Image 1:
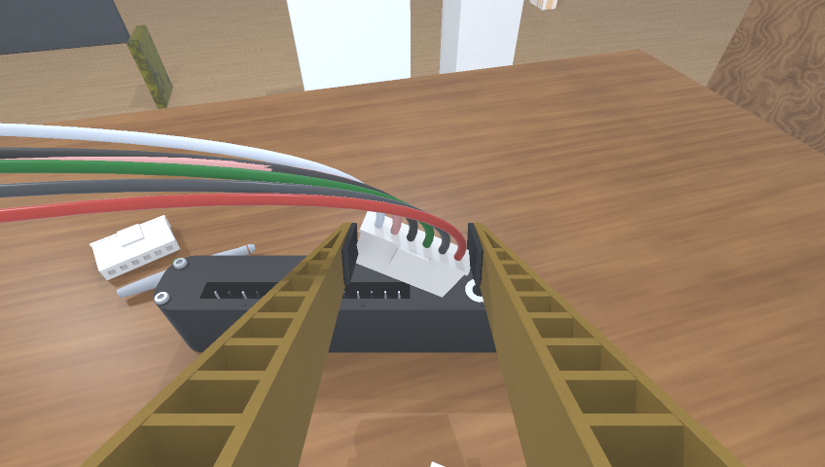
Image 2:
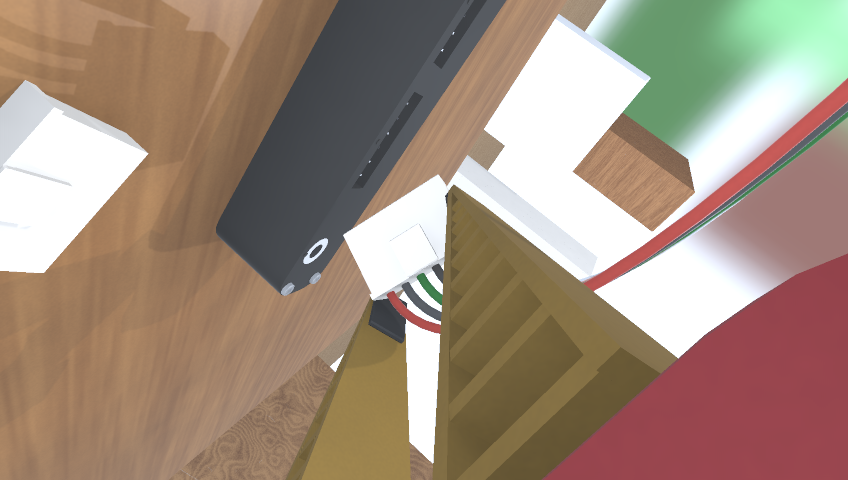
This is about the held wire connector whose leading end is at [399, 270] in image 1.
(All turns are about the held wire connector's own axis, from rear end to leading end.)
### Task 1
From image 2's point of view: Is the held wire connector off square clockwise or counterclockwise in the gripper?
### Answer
clockwise
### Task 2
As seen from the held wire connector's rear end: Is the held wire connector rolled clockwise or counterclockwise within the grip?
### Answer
clockwise
